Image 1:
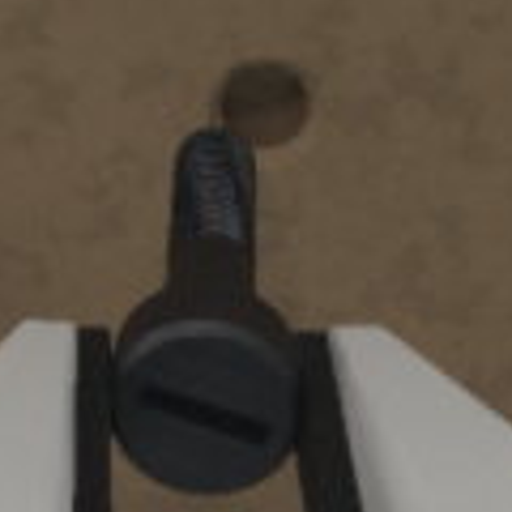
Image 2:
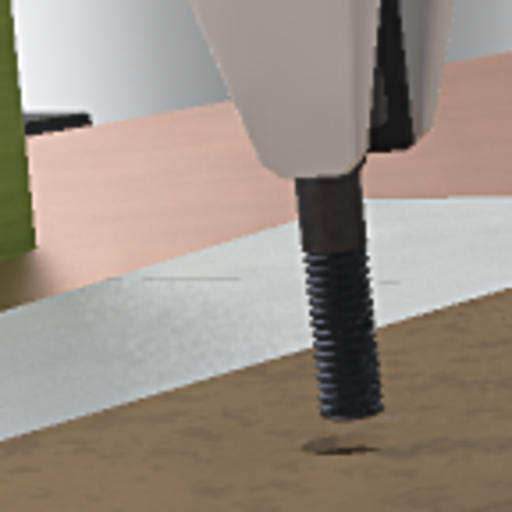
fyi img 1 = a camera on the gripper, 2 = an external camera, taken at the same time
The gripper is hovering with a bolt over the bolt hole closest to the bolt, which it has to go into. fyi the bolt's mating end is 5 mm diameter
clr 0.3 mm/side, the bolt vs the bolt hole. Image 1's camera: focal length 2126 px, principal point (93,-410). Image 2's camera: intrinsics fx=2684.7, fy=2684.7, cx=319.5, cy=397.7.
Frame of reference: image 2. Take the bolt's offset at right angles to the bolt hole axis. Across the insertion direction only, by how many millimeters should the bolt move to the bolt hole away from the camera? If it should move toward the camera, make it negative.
+3.6 mm
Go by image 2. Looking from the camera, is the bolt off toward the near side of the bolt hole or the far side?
Near side
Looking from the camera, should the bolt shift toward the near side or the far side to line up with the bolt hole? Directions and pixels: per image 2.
Far side
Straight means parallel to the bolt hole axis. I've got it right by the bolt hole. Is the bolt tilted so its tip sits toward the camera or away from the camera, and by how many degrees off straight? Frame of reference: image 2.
Tip away from the camera, 4°
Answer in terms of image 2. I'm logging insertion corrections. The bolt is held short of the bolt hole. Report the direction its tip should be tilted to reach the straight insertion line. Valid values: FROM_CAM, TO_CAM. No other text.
TO_CAM
